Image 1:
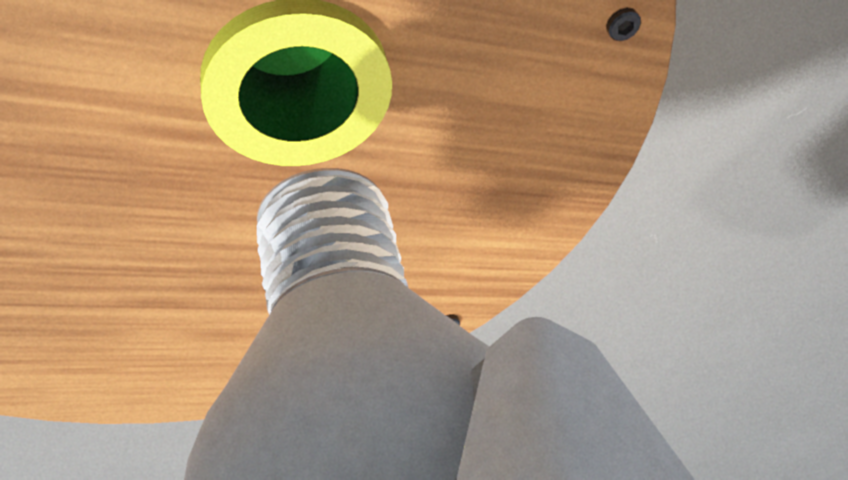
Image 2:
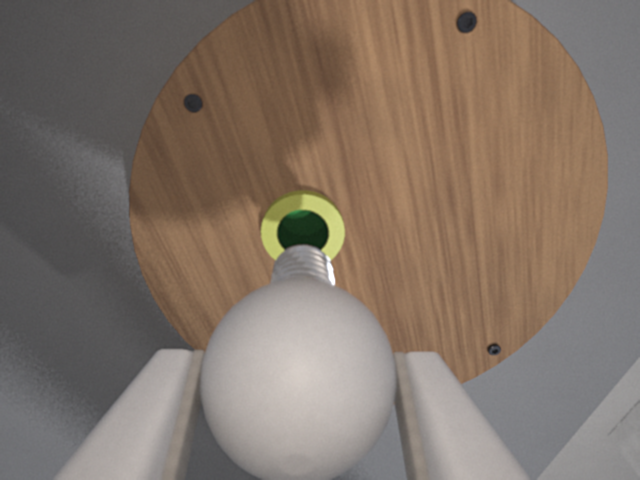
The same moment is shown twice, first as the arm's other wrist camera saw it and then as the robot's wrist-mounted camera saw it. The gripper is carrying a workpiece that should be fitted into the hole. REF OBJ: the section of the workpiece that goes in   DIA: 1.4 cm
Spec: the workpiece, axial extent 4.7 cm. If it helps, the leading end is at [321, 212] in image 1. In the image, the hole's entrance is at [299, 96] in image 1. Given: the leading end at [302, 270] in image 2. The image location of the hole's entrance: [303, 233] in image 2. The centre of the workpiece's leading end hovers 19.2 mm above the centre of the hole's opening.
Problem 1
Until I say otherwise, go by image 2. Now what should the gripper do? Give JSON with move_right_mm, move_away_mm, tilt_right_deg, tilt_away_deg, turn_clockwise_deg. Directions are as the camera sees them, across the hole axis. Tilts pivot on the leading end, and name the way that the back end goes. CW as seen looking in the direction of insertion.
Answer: {"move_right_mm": -0.1, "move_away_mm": 0.0, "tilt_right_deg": 0, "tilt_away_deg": 0, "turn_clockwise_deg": 0}
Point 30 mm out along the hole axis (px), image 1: [336, 292]
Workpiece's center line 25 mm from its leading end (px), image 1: [363, 423]
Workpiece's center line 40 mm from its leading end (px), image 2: [298, 419]
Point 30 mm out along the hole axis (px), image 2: [301, 297]
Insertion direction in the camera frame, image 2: [-0.03, -0.45, 0.89]
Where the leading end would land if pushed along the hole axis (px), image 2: [303, 233]
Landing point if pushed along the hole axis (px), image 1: [299, 97]
